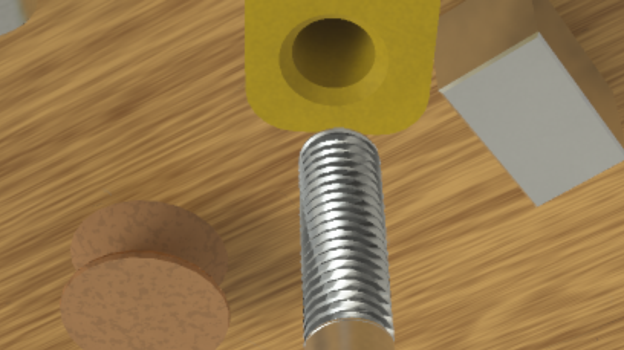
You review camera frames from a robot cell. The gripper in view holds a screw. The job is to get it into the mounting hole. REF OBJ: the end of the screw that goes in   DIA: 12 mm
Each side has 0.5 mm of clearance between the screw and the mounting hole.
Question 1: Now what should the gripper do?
It's lined up and straight, so push it straight in.
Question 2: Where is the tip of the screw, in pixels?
x=339, y=157
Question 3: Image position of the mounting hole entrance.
x=334, y=61
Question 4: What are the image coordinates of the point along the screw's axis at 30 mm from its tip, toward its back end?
x=347, y=305
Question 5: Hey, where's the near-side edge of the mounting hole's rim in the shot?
x=332, y=25
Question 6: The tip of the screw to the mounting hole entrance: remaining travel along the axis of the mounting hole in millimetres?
23 mm
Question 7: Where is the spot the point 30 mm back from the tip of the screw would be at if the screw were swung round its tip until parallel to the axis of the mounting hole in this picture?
x=347, y=305
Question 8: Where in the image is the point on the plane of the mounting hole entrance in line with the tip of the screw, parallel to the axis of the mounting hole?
x=334, y=63
